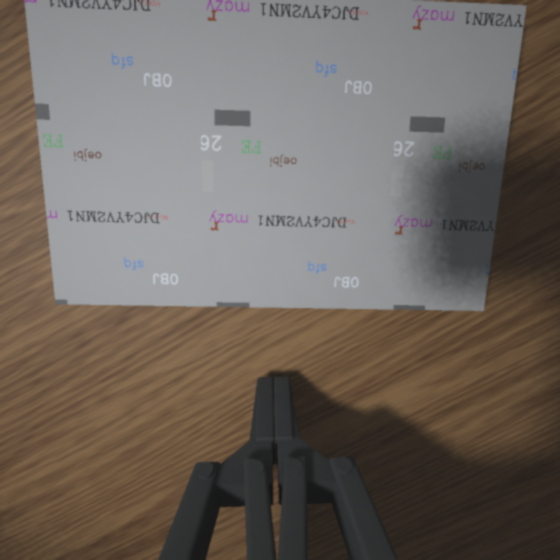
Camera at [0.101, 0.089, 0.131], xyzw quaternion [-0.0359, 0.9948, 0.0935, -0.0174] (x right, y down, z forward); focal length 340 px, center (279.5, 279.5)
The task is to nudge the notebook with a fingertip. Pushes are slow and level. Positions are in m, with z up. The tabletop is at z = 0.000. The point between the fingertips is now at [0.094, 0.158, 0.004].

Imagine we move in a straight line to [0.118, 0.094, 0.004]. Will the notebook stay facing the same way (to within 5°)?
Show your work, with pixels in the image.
The push goes from [273, 390] to [220, 225].
In the image, it goes mostly up.
The center of mass is at [276, 166].
The push's line passes left of the center of mass.
Pushing up, left of the center of mass, turns it clockwise.
Answer: No
